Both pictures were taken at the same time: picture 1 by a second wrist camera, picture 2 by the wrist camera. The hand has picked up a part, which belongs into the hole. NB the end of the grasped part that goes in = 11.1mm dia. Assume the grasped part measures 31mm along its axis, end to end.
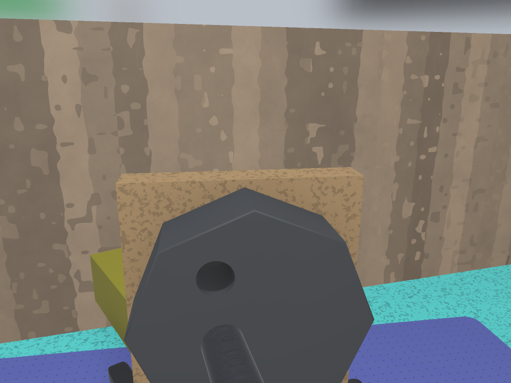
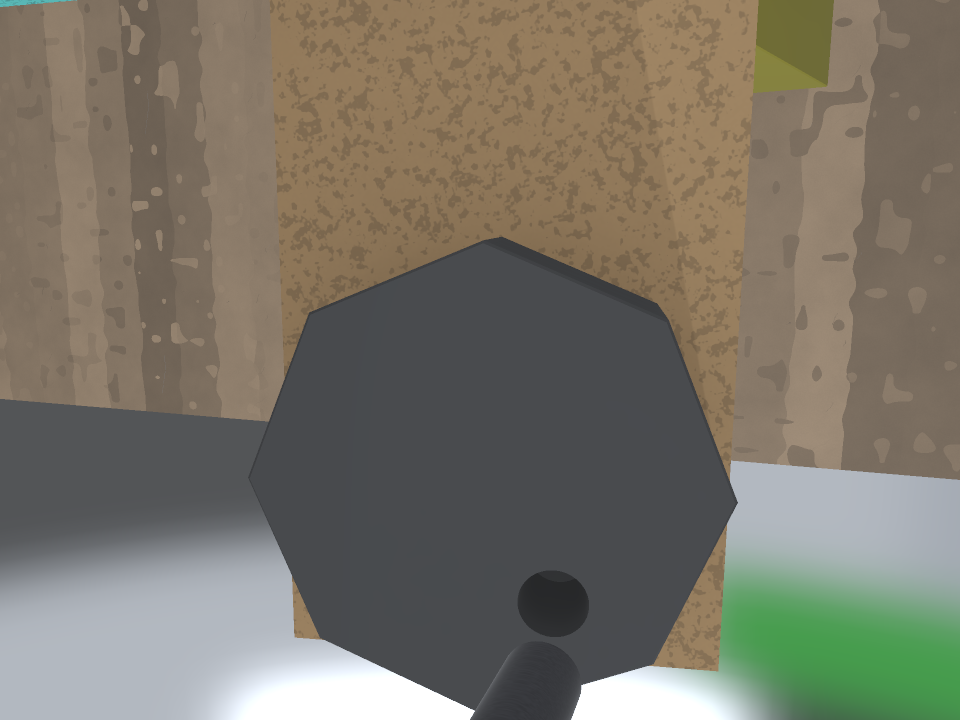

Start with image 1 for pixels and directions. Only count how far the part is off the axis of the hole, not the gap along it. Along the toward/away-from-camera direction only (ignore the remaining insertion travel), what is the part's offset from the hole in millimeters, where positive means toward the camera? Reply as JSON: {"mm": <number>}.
{"mm": -3}

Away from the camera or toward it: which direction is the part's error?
Away from the camera.

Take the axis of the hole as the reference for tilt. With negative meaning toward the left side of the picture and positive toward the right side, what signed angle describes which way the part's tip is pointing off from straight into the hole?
-9°

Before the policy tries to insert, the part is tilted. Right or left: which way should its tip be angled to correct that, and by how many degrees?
Right, 9 degrees

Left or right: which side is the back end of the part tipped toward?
Right

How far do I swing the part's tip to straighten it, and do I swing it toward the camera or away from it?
4°, away from the camera

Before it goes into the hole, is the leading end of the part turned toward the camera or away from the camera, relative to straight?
toward
